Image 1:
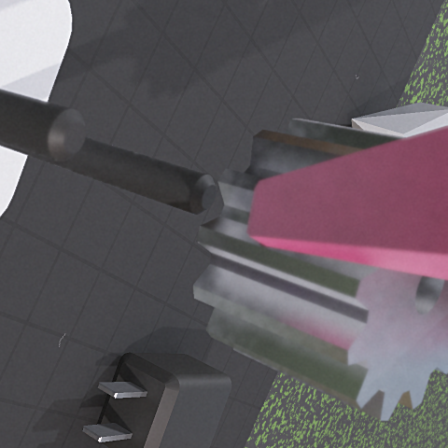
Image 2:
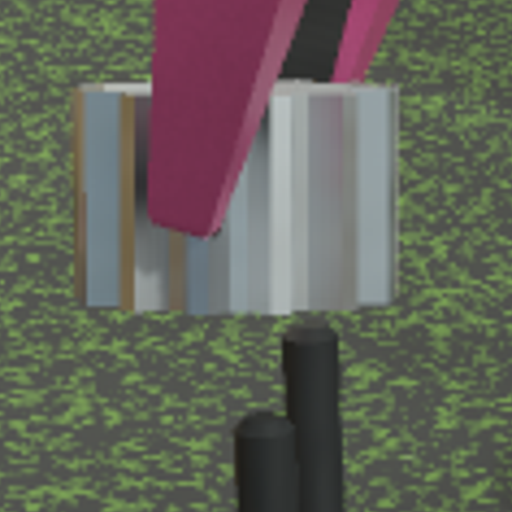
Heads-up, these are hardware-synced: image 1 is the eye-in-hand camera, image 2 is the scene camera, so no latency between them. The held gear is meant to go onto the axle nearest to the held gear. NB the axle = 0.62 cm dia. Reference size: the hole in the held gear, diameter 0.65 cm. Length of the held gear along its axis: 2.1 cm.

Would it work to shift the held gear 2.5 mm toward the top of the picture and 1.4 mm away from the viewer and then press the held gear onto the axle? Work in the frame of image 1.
No. Tilt the held gear's rear end 9° away from the viewer, pivoting on its leading end. Then make that move, and slide it straight on.
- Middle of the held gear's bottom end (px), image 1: x=274, y=237
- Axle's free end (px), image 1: x=209, y=196
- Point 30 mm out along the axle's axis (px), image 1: x=423, y=267
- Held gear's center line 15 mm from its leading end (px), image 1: x=380, y=271
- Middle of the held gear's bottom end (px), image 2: x=235, y=297
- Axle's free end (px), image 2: x=263, y=416
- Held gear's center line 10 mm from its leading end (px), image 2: x=235, y=197
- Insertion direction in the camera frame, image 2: [0.05, 0.97, 0.25]
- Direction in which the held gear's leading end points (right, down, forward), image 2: [0.00, 0.99, 0.10]
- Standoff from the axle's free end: 11.9 mm
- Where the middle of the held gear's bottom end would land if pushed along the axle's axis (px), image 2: x=240, y=412
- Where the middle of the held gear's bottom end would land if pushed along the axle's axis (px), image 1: x=198, y=211

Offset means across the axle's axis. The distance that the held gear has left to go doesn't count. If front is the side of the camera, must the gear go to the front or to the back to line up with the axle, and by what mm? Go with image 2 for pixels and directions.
To the front, 1.7 mm.
